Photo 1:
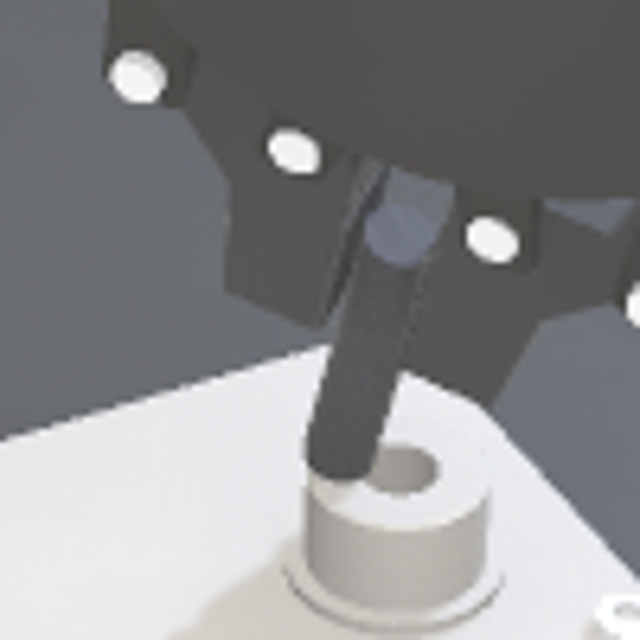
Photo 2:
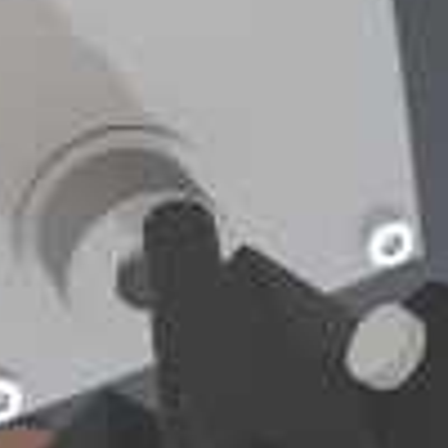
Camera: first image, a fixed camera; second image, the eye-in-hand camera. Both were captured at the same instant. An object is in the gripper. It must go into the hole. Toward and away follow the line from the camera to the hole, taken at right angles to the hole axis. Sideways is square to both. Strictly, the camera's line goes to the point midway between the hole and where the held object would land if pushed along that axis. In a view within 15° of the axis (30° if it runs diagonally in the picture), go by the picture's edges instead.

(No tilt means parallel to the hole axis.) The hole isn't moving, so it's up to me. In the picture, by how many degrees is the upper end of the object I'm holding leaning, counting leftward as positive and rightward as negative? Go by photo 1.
-9°
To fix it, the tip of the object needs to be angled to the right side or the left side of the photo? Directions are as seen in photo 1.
It needs to be angled to the right side.
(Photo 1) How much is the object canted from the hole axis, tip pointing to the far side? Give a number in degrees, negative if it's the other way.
14
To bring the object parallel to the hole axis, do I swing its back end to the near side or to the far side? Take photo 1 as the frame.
Far side
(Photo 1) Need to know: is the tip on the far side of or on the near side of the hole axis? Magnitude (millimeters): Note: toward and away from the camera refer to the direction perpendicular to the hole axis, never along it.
Far side, 0.4 mm
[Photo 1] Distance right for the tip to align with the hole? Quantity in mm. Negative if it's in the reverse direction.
5.9
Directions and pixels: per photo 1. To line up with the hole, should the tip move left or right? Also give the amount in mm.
Right, 5.9 mm
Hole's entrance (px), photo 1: (398,469)
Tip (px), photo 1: (338,453)
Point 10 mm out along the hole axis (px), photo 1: (401,387)
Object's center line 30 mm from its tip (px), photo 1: (396,256)
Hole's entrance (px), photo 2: (154,275)
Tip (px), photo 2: (179,229)
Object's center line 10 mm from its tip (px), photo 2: (188,292)
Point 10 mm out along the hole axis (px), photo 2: (190,328)
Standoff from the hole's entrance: 1.4 mm
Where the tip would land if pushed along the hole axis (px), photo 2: (174,223)
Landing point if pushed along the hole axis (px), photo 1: (338,464)
